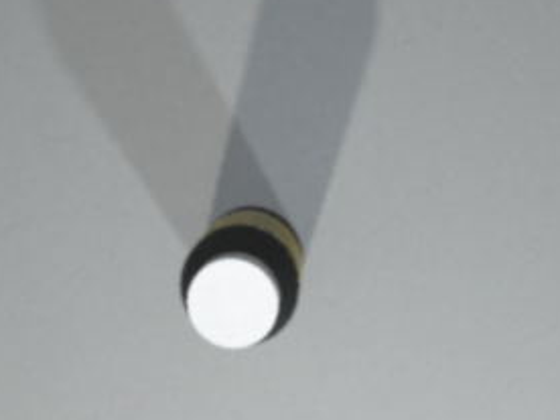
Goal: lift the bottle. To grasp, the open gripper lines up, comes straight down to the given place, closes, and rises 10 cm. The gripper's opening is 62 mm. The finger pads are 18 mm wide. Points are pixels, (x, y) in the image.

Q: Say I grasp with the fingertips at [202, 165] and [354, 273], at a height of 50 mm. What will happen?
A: It slips out as the fingers close.
